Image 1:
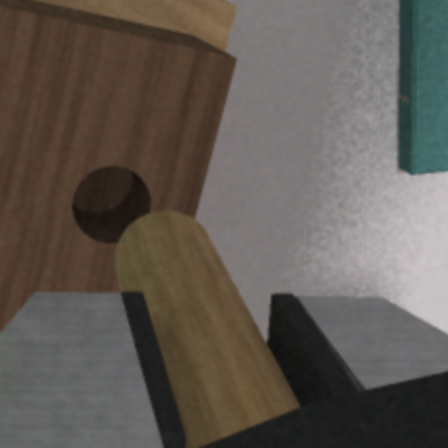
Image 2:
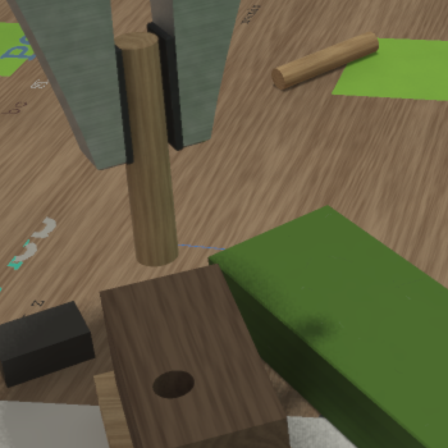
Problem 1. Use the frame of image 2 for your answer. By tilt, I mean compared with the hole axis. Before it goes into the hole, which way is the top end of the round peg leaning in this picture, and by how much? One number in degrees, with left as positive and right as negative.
-2°
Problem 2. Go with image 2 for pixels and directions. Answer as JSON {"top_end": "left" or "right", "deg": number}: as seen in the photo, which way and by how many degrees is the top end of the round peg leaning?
{"top_end": "right", "deg": 2}
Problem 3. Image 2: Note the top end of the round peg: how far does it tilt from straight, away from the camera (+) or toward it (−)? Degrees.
2°
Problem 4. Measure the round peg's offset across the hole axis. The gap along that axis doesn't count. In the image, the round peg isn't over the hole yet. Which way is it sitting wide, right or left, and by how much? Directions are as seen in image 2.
Right, 0.9 mm
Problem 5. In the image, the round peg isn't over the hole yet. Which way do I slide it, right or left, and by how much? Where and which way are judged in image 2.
Left, 0.9 mm
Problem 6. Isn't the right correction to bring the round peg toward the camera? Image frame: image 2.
No
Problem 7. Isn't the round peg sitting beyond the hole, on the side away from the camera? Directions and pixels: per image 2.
No
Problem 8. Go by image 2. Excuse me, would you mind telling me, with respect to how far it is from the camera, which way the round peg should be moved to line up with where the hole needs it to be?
Farther from the camera
